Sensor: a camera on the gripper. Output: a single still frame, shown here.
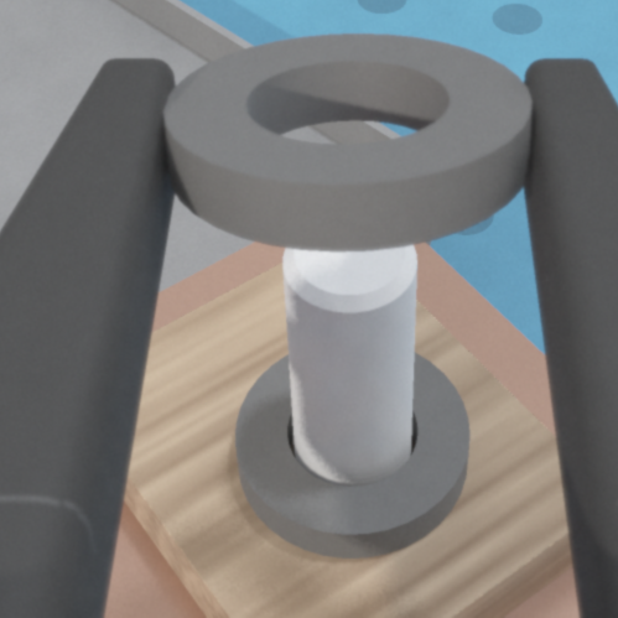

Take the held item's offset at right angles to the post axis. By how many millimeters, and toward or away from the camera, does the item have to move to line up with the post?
24.0 mm away from the camera.

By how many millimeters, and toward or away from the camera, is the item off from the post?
24.0 mm toward the camera.

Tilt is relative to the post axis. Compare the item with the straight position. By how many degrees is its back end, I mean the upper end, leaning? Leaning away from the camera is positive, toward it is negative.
+17°

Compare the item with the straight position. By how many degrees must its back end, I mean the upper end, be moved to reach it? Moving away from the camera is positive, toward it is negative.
-17°

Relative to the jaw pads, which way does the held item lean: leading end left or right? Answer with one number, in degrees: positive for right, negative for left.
1

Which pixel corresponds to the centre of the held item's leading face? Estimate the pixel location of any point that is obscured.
[349, 162]

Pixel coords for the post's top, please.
[349, 252]

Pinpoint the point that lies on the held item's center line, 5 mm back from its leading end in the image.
[348, 117]

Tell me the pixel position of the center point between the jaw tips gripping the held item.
[349, 107]

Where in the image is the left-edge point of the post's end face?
[294, 253]

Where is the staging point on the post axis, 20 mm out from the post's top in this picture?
[348, 141]

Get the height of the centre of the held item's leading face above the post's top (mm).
39.5

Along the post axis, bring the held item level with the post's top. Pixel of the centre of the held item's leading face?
[353, 402]

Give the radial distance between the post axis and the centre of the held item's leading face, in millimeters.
24.0
